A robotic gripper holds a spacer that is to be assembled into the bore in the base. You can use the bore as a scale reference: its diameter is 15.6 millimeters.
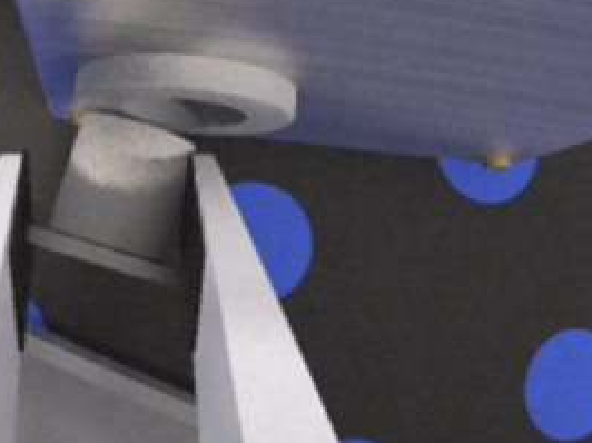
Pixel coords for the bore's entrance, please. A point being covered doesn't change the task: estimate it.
[184, 113]
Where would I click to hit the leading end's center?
[140, 132]
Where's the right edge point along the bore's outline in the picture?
[247, 119]
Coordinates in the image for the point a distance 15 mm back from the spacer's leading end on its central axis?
[105, 243]
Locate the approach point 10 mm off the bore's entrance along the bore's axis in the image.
[176, 194]
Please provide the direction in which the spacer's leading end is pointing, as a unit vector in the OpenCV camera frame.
[0.30, -0.95, 0.09]
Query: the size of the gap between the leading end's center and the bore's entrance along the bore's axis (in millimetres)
1.7 mm
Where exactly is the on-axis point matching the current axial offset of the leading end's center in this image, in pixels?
[182, 126]
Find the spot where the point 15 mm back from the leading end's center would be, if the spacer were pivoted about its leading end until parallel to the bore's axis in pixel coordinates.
[128, 248]
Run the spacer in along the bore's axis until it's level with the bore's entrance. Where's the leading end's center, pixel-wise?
[141, 119]
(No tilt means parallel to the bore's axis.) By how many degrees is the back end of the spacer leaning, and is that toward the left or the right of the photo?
12°, toward the left.
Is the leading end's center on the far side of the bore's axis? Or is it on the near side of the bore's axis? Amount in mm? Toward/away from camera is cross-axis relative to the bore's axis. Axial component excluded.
Far side, 6.4 mm
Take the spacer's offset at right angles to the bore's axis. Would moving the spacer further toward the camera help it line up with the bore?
Yes
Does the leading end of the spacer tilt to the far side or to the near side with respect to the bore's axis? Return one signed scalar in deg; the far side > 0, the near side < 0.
-1
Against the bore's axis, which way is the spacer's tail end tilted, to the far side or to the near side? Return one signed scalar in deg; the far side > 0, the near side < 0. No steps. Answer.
1
